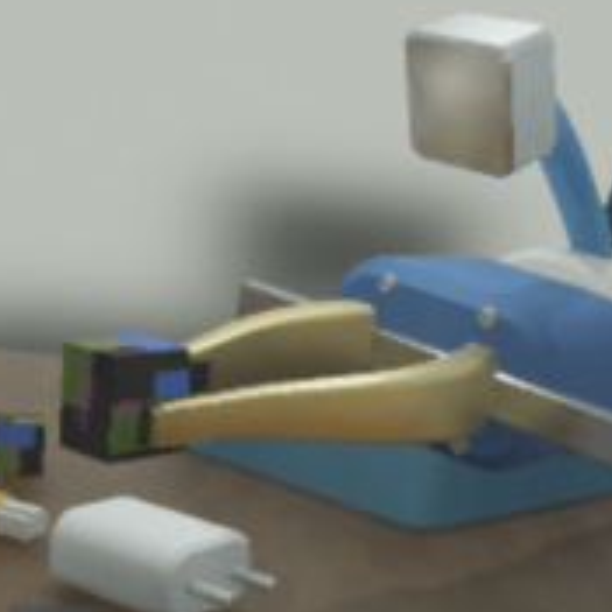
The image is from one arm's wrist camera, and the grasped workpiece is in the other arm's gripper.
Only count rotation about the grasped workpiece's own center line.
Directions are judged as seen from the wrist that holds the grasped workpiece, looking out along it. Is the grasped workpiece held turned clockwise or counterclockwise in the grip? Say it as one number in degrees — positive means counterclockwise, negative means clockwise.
-6
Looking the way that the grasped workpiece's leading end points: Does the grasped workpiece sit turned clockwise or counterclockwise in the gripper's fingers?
clockwise
